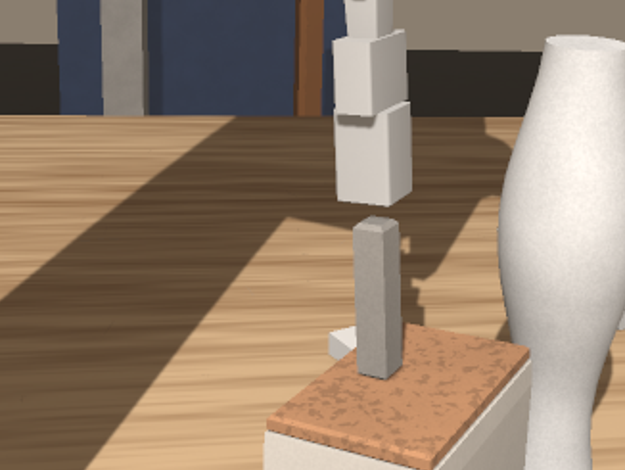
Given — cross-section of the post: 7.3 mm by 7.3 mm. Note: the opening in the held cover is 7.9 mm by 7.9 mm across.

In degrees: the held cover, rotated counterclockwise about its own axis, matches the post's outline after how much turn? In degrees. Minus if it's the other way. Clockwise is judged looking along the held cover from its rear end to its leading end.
-3

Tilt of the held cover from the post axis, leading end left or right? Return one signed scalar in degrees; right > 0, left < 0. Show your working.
Leading end at (375, 196)
30 mm back along its center line: (371, 60)
If it were straight, that would be at (371, 60)
The difference has a component of 0.4 px left
At about 4.7 px/mm, that's 0.4 / 4.7 = 0.1 mm
Its rear end leans asin(0.1 / 30) = 0° that way
Answer: 0

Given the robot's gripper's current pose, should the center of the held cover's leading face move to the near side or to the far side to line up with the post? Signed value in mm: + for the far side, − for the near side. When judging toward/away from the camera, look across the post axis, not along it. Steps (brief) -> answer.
Leading end at (375, 196), post at (375, 220)
Gap along the axis ≈ 3.8 mm
Pushed straight on, it lands at (375, 212)
Its miss has a component of 8.1 px to the far side
Scale that way ≈ 1.46 px/mm
Offset = 8.1 / 1.46 = 5.5 mm
Answer: -5.5

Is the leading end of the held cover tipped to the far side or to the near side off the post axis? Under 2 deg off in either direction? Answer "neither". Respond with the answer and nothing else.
neither
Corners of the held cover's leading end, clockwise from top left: (335, 201), (362, 185), (413, 190), (389, 207)
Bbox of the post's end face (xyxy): [359, 215, 392, 225]
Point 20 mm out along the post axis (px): (373, 129)
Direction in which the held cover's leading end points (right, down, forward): [0.02, 0.98, 0.21]
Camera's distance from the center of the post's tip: 22.3 cm
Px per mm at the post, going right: 4.7
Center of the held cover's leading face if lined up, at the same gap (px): (375, 203)
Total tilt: 0 deg
